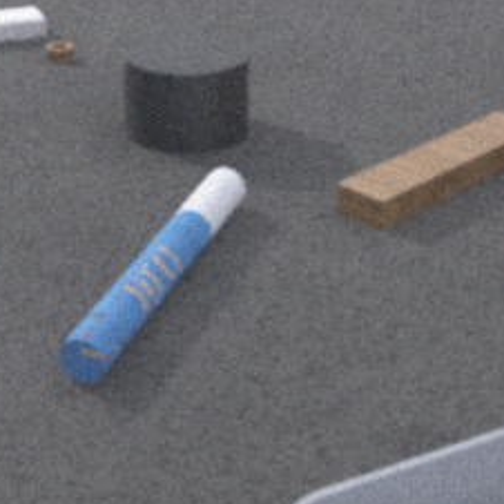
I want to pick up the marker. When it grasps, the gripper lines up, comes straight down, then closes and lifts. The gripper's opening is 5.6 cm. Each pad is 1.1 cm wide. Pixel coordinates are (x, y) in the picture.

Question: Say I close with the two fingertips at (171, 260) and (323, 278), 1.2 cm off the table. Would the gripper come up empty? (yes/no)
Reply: yes
